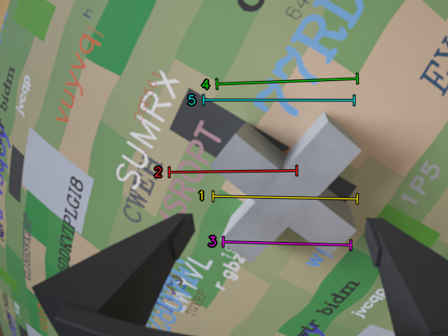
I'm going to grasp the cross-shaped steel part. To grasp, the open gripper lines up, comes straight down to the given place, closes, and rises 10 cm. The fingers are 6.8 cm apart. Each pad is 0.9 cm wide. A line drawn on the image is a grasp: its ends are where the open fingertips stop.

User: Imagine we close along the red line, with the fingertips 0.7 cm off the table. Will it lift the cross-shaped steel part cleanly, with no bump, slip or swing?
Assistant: No
